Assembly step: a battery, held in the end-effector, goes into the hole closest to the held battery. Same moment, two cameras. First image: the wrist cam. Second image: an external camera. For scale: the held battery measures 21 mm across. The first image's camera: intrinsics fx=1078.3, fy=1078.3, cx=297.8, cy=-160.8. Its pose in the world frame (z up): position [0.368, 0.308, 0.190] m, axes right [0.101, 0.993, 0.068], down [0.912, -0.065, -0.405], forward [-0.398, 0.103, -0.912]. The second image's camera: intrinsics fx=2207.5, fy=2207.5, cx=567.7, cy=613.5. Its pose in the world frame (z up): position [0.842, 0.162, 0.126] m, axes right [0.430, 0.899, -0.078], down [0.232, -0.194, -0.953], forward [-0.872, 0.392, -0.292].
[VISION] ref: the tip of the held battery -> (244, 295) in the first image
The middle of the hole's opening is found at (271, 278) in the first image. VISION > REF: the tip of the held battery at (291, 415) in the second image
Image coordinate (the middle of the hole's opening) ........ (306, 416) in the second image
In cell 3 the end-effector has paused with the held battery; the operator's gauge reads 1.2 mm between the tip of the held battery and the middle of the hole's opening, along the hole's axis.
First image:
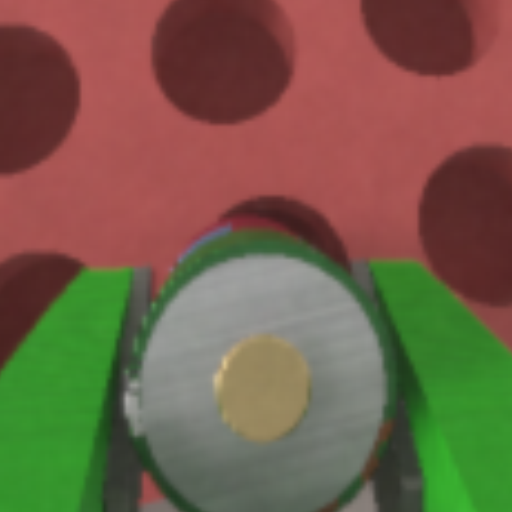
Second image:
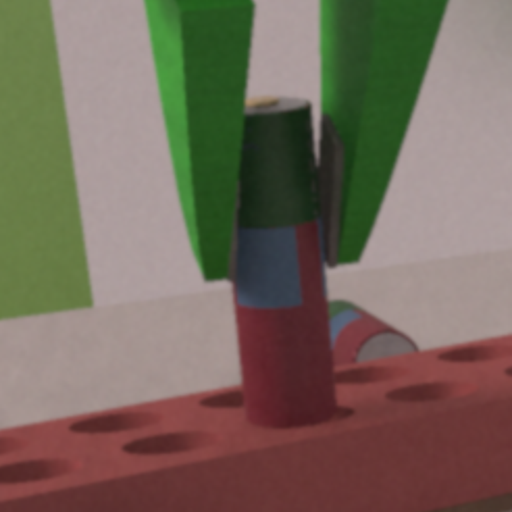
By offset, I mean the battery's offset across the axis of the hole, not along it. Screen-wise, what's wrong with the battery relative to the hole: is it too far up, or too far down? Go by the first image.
It's too far down on the screen.

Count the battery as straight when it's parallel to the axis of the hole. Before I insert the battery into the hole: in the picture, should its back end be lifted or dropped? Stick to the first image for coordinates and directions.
Lifted

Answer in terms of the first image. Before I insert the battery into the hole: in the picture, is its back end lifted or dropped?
Dropped
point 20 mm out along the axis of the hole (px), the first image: (279, 273)
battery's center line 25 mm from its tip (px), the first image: (248, 316)
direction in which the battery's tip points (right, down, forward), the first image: [-0.07, 0.30, 0.95]
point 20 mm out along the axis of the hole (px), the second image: (296, 329)
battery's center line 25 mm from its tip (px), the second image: (281, 308)
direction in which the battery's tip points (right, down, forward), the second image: [0.04, 0.92, 0.39]
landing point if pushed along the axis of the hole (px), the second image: (292, 420)
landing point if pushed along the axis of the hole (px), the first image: (244, 295)

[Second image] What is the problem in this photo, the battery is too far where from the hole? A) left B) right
A

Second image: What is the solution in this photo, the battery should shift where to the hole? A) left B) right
B

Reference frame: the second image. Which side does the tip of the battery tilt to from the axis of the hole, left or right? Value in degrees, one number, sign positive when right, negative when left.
-1

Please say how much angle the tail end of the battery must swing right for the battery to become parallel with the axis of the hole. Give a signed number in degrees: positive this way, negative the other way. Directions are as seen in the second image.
-1
